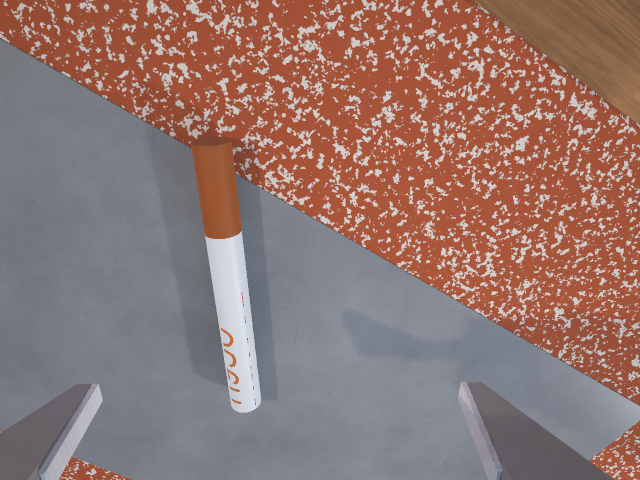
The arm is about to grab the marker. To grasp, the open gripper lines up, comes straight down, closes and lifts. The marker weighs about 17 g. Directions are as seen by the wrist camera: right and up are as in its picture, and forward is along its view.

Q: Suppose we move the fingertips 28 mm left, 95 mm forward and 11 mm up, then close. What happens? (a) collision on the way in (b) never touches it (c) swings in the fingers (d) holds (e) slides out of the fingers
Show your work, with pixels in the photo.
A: Open fingertips: (136, 303) and (341, 302)
Their height above the table: 6 mm
Way in: clear.
The fingers overlap it by 10 mm from their tips.
Width at the pads: 15 mm
Once gripped, the pads press on it head-on.
Weight: about 17 g
Center of mass: (231, 288), 9 mm horizontally from the middle of where it's gripped
The pads can hold that.
Answer: d
